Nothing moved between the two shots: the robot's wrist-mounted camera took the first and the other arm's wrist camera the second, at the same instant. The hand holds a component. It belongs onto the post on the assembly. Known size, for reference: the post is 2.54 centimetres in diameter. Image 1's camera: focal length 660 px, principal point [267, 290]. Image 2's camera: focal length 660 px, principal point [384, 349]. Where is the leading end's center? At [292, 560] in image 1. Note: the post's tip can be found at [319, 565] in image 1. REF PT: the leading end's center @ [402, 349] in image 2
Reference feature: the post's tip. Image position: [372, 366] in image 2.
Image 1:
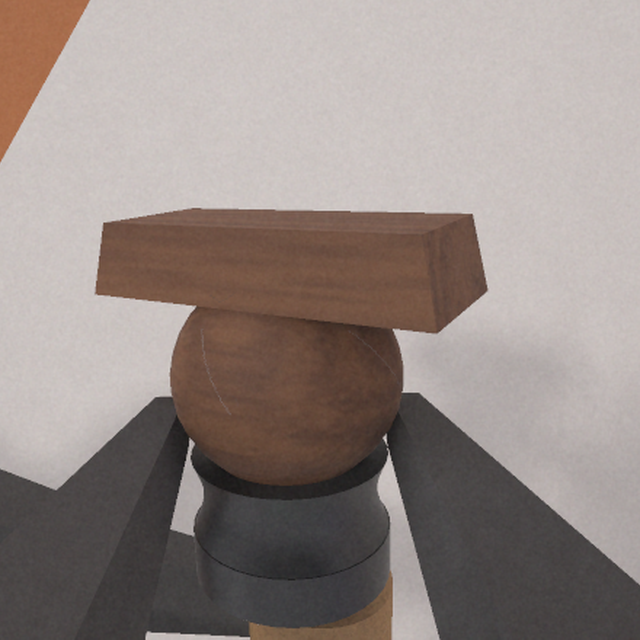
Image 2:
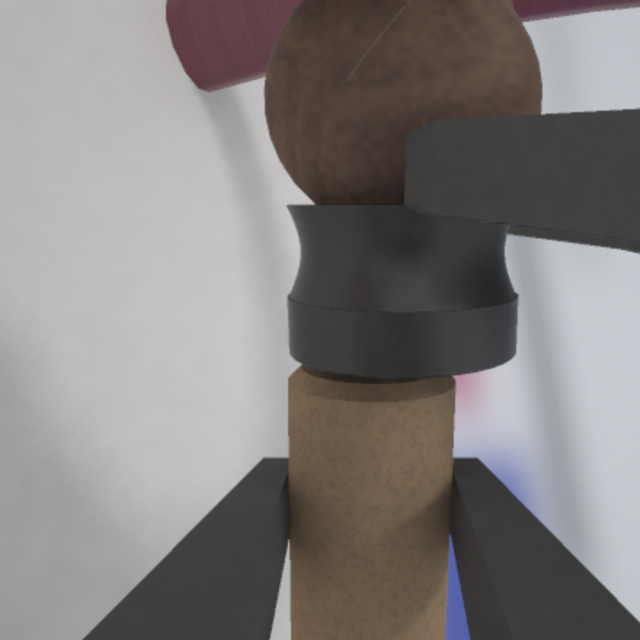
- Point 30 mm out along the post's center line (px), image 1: [317, 406]
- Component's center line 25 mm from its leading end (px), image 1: [288, 423]
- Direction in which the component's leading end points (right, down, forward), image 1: [0.04, 0.98, 0.22]
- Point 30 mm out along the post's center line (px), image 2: [375, 160]
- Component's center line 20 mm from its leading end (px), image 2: [402, 208]
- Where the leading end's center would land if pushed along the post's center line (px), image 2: [401, 372]
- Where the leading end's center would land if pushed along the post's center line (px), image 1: [293, 578]
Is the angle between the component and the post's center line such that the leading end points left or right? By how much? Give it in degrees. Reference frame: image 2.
1° right
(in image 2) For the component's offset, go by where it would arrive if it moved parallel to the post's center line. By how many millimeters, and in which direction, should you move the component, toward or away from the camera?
4 mm away from the camera
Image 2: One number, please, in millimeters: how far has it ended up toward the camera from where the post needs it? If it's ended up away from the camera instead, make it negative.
+4 mm
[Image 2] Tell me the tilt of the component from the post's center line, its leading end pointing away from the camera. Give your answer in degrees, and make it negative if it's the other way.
1
